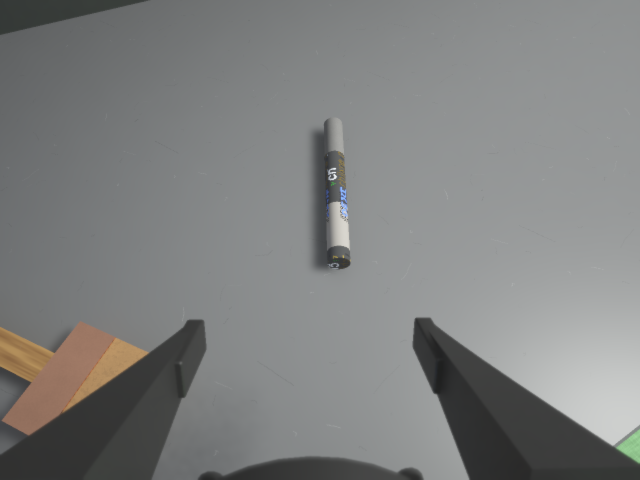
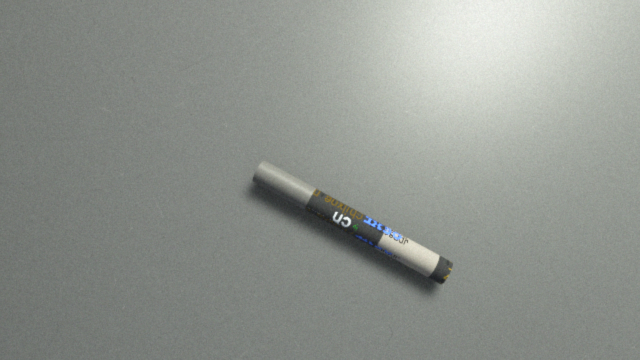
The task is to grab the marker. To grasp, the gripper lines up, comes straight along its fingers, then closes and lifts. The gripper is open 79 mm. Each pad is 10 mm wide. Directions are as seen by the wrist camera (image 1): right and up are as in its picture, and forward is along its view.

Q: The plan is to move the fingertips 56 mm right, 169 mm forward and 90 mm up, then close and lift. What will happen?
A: A finger hits the marker on the way in.
